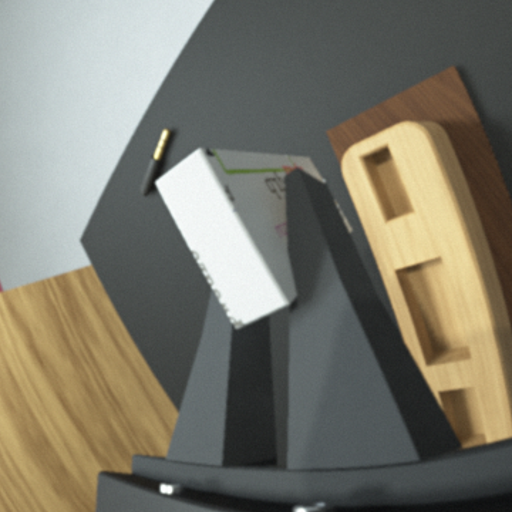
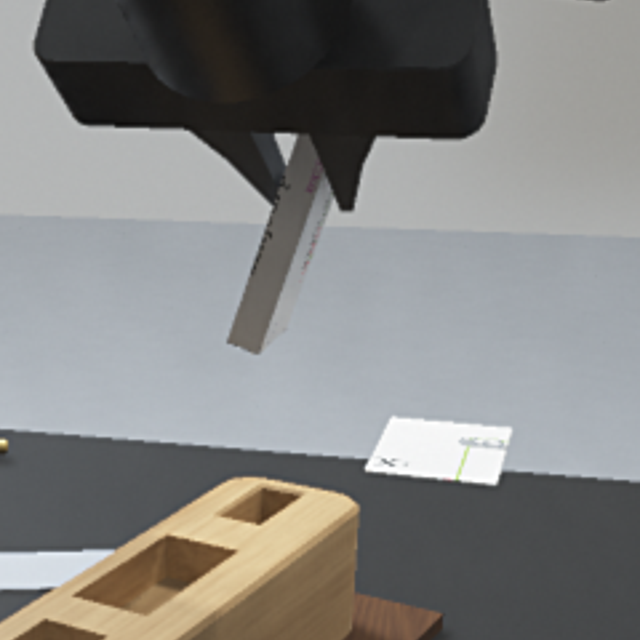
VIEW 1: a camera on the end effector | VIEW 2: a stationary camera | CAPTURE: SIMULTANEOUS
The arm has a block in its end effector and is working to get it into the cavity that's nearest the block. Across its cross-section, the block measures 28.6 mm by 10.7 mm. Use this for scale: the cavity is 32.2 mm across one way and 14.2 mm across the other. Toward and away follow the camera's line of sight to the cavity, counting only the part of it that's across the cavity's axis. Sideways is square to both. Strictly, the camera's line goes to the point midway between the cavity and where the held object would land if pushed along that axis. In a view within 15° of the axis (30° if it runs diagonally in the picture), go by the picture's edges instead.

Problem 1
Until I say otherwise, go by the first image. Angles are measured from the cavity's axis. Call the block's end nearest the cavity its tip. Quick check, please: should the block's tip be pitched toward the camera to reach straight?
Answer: Yes
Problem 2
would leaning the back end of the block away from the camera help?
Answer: yes
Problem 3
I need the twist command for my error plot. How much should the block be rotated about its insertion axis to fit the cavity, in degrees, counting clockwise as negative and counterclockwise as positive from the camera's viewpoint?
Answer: -8.9°
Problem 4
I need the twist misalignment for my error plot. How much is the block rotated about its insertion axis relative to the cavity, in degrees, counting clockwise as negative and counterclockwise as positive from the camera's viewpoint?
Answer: 8.9°
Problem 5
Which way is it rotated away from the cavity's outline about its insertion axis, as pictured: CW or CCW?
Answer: CCW
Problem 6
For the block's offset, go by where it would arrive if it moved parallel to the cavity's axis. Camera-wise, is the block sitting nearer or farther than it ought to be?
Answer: farther
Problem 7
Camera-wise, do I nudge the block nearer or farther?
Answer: nearer
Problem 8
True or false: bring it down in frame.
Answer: True
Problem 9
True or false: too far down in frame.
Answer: False
